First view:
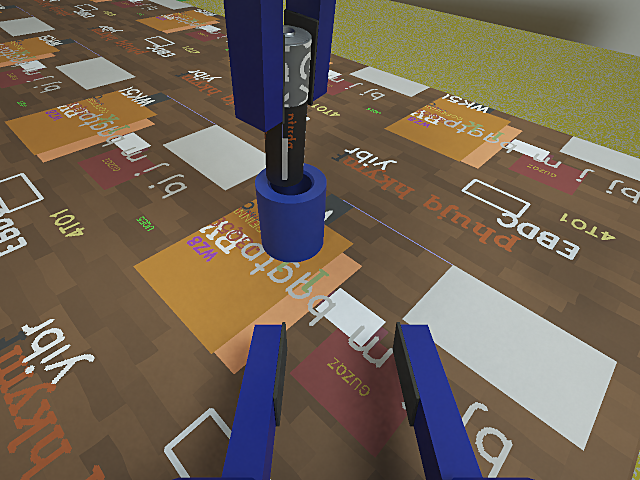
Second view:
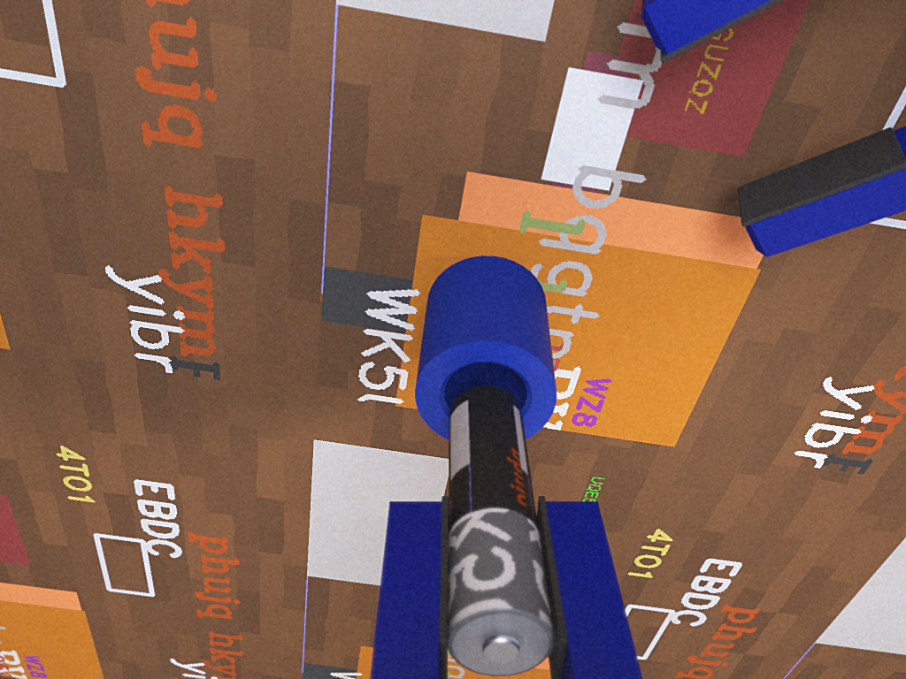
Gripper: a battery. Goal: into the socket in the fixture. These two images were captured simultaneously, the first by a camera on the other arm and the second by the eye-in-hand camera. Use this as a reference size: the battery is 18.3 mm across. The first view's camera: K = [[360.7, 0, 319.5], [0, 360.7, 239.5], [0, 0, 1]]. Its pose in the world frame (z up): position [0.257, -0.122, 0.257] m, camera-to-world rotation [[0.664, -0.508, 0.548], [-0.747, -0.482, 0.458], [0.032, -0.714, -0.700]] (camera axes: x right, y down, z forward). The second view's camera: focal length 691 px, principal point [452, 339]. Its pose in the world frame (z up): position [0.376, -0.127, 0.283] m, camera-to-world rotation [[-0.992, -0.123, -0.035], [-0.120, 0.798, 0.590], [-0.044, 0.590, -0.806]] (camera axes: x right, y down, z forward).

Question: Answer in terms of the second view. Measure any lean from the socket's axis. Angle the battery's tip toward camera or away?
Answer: toward
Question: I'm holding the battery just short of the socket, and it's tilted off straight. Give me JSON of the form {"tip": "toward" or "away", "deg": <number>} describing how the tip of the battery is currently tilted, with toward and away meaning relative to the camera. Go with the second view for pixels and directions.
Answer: {"tip": "away", "deg": 5}
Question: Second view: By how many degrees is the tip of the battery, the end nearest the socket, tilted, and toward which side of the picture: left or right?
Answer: 3° to the left
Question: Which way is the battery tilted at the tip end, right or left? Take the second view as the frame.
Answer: Left
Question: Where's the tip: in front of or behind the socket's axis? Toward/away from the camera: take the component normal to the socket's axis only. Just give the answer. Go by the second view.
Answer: Behind
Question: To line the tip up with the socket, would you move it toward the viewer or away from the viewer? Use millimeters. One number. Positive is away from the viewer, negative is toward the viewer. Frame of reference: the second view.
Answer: -4
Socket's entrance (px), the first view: [291, 181]
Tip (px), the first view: [284, 175]
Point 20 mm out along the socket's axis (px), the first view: [289, 144]
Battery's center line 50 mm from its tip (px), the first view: [285, 75]
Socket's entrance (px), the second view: [485, 398]
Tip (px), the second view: [485, 414]
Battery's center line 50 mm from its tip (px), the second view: [496, 574]
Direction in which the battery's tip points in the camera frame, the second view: [0.00, -0.51, 0.86]
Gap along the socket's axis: 2 mm
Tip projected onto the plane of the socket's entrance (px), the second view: [485, 409]
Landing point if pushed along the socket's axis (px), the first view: [284, 178]
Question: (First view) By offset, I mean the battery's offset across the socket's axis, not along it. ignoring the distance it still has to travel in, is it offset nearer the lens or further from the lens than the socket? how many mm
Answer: further from the lens, 2 mm
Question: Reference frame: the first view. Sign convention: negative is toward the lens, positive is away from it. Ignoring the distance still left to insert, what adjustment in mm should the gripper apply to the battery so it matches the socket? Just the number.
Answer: -2
